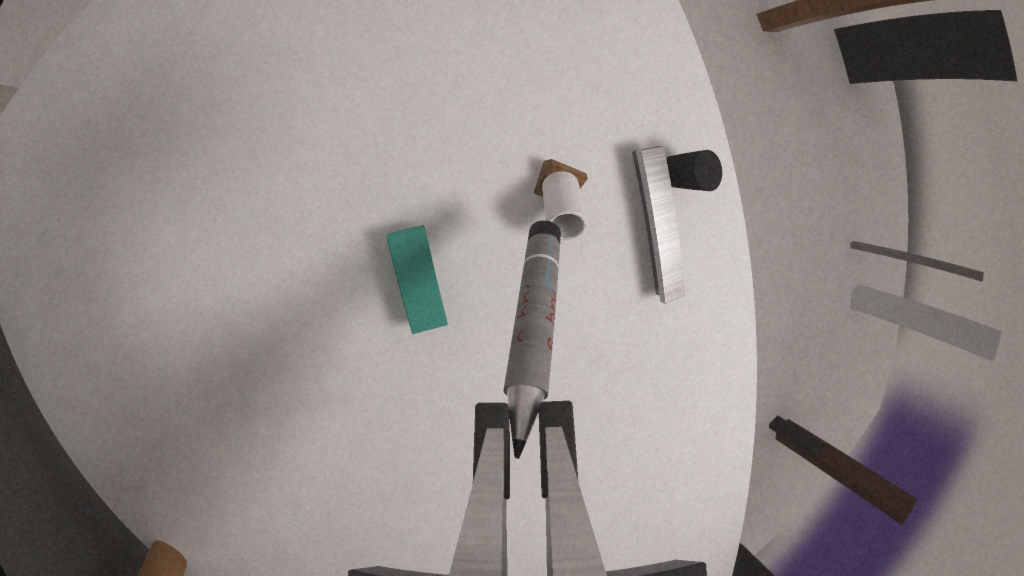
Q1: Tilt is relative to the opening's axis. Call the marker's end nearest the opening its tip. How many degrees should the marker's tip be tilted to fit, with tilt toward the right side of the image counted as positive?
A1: -7.3°
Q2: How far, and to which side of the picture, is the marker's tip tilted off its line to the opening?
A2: 7.3° to the right
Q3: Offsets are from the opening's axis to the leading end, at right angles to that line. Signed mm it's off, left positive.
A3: 9.7 mm
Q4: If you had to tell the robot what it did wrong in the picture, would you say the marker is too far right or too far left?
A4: I'd say it's too far left.
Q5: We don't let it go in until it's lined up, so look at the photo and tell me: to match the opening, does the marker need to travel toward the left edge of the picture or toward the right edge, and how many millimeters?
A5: Toward the right edge, 9.7 mm
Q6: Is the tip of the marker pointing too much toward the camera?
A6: No
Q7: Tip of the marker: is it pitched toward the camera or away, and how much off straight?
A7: Away, 5.5°
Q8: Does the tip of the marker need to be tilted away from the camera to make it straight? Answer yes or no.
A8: no
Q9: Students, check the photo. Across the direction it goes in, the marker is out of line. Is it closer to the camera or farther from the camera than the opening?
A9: Closer
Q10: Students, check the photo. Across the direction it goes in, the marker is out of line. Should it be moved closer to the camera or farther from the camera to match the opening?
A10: Farther
